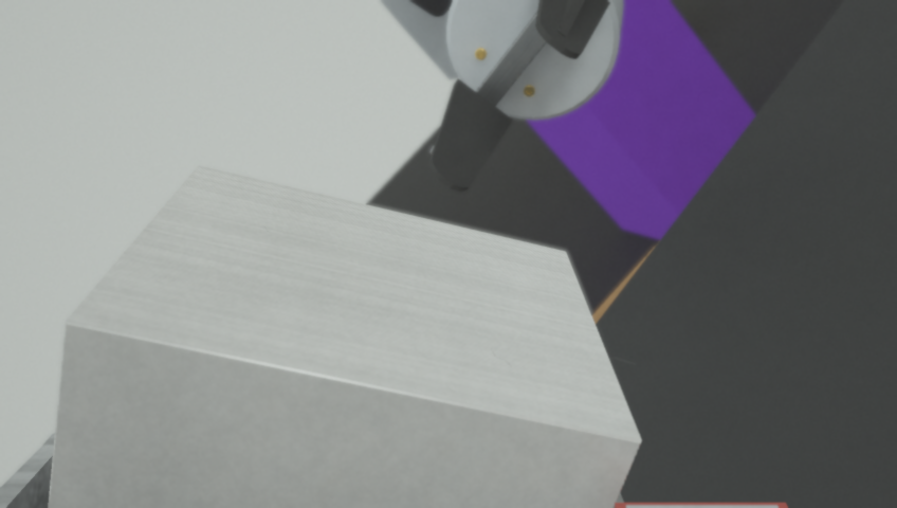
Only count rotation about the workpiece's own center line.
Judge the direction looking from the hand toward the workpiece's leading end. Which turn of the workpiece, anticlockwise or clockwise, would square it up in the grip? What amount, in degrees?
14.6 degrees anticlockwise

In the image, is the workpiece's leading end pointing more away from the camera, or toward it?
away

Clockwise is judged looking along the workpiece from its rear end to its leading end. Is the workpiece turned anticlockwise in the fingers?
no

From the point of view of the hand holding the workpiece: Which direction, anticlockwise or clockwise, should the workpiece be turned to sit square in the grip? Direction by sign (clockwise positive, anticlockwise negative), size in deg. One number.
-14.6
